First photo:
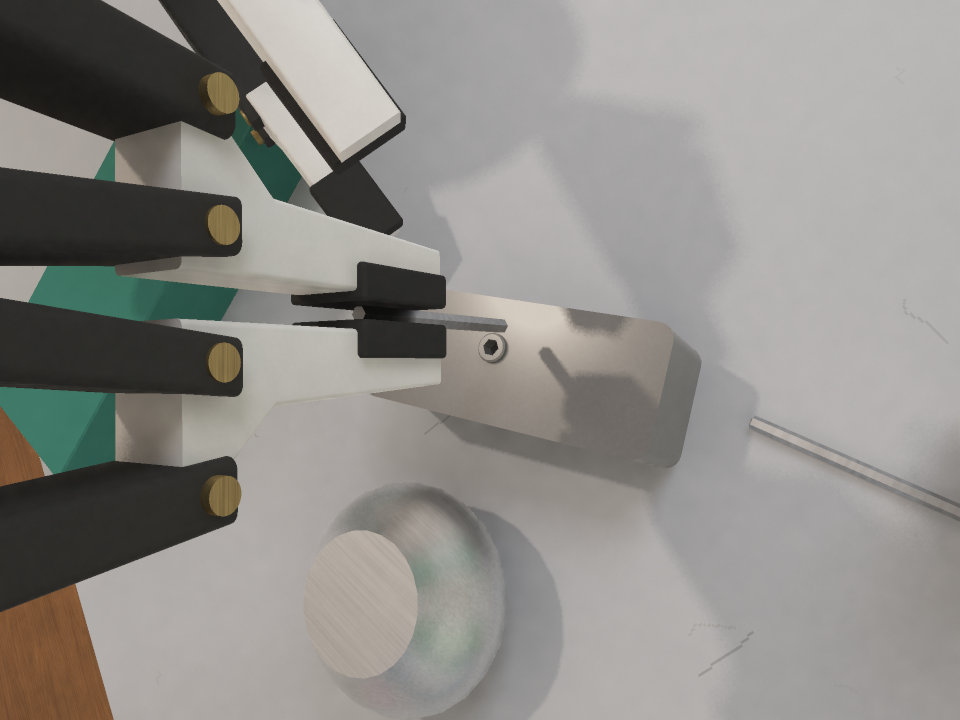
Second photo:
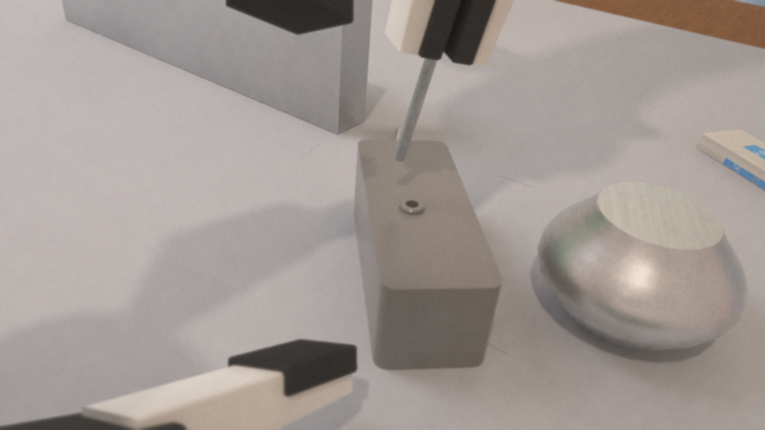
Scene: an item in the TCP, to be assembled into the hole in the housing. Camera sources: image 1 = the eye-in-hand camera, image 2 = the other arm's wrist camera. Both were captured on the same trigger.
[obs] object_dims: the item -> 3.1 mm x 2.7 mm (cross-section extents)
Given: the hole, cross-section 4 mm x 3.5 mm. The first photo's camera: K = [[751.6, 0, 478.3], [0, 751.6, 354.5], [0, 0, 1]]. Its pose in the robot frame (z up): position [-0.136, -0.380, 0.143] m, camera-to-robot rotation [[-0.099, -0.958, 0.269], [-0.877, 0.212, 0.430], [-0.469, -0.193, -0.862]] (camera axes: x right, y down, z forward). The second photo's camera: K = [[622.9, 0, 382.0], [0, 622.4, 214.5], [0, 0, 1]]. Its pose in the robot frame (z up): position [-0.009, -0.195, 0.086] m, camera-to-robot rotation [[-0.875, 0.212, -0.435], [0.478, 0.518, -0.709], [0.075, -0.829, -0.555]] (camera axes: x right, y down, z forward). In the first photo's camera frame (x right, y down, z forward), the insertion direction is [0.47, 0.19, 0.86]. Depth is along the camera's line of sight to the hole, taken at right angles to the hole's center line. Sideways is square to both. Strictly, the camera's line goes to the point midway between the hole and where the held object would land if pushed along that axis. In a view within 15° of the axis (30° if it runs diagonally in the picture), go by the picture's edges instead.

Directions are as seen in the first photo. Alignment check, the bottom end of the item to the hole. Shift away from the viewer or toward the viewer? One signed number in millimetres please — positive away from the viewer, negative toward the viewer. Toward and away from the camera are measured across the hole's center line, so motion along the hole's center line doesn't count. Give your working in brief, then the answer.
The first photo: leading end at (501, 326), hole at (490, 347)
The second photo: leading end at (398, 158), hole at (412, 204)
Let g be the gap along the axis, d the offset away from the first photo's camera, and s the offset downward in the first photo
s ≈ -5.2 mm
In the first photo it looks -0.4 mm out along the axis: 0.5 g + 0.87 d + 0.03 s = -0.4
In the second photo it looks 11.5 mm out along the axis: 0.84 g - 0.54 d - 0.01 s = 11.5
Solving: g = 9.8 mm, d = -5.9 mm
Final answer: 5.9
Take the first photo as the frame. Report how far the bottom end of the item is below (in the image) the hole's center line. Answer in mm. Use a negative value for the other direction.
-5.2
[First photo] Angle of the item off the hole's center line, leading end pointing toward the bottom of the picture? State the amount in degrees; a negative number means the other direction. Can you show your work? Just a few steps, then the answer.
Leading end at (501, 326)
30 mm back along its center line: (417, 318)
If it were straight, that would be at (426, 287)
The difference has a component of 32.2 px toward the bottom of the picture
At about 5.71 px/mm, that's 32.2 / 5.71 = 5.6 mm
Its rear end leans asin(5.6 / 30) = 11° that way, so its leading end points toward the top of the picture
Final answer: -11
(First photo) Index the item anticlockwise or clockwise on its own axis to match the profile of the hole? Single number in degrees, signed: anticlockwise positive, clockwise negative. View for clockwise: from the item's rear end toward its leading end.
-11
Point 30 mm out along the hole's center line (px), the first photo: (418, 315)
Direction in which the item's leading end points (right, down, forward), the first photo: [0.52, 0.01, 0.85]
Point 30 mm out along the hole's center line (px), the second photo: (425, 99)
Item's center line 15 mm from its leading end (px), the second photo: (415, 108)
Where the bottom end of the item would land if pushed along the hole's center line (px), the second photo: (395, 190)
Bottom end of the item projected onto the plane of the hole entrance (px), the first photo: (521, 336)
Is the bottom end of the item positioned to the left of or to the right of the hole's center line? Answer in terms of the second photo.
Left
